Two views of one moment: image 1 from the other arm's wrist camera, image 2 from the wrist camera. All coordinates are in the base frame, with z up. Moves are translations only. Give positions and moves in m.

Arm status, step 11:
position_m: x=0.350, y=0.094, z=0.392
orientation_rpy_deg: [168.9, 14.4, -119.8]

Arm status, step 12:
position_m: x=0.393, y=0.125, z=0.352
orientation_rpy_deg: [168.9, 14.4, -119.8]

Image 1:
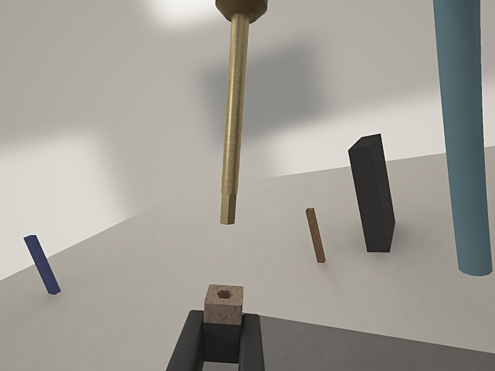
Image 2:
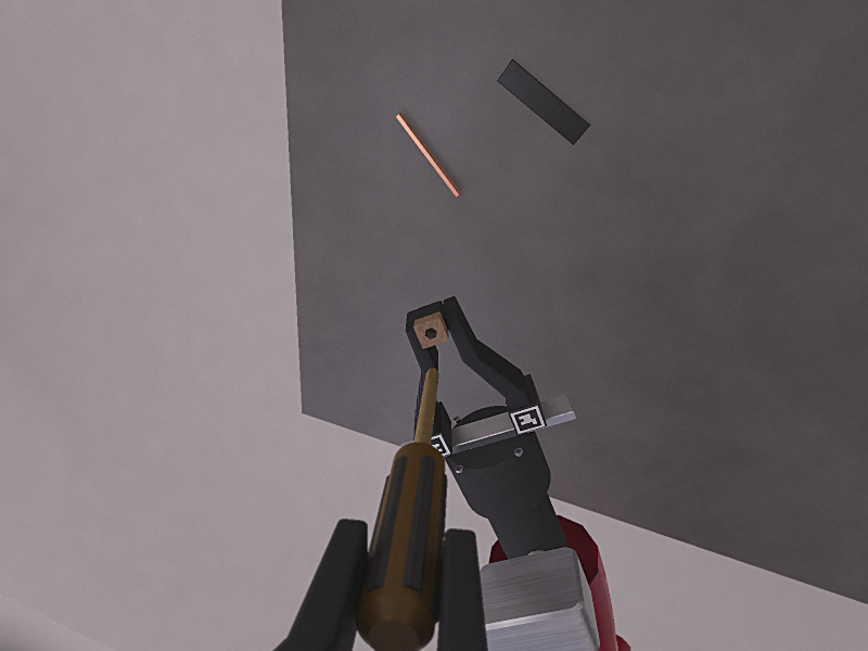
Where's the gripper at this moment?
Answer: x=0.393, y=0.125, z=0.352
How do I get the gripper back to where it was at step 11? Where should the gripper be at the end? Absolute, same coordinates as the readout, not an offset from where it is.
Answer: x=0.350, y=0.094, z=0.392
